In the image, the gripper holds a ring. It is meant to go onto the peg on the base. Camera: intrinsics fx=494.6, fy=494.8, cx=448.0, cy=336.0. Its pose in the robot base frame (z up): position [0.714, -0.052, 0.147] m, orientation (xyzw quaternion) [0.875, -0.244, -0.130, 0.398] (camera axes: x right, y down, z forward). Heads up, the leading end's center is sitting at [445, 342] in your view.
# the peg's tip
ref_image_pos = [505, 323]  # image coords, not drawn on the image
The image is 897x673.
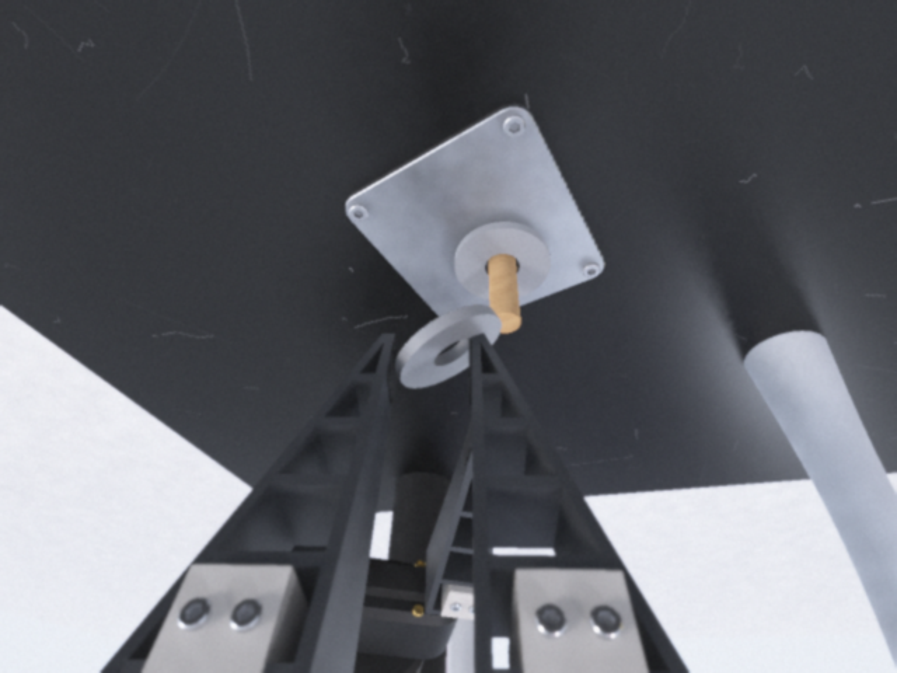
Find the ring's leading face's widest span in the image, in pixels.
116 px
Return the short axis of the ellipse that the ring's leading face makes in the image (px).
47 px
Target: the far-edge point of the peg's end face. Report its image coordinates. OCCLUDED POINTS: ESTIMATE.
[504, 332]
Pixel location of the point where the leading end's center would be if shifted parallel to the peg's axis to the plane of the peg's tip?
[447, 309]
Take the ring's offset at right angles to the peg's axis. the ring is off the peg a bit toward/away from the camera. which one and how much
toward, 7 mm
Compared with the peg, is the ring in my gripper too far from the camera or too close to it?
It's too close to the camera.
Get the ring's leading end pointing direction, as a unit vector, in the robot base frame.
[-0.35, 0.44, -0.83]
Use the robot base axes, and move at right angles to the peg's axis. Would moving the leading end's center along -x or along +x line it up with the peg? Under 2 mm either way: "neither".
+x
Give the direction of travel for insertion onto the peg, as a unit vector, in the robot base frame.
[0.00, 0.00, -1.00]
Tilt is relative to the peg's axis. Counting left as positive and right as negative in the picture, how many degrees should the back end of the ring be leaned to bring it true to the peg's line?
31°
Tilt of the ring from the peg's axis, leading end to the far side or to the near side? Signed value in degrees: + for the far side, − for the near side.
-14
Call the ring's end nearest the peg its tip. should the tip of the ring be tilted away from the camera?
yes
